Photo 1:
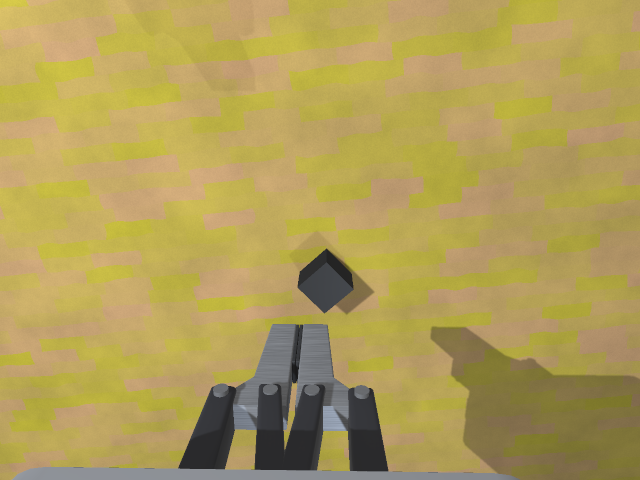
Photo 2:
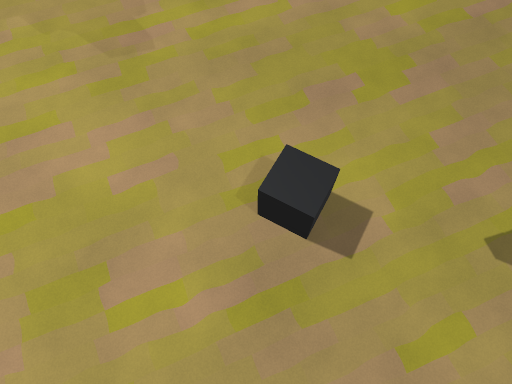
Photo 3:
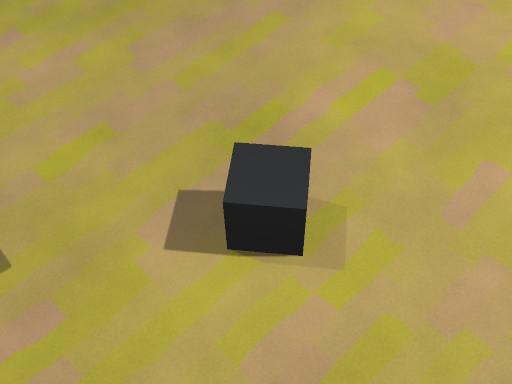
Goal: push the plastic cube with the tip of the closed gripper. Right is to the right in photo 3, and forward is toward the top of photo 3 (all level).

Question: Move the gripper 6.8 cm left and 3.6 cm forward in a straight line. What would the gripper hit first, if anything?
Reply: Nothing
